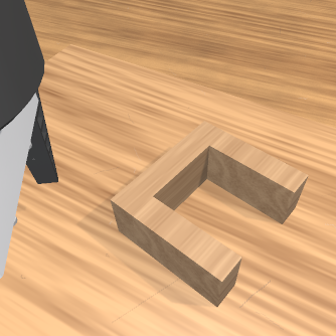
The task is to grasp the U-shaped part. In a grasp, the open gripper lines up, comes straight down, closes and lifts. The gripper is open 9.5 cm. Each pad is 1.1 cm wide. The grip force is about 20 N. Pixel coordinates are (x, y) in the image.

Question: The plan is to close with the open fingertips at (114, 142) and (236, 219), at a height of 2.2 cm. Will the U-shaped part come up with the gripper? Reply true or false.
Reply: true
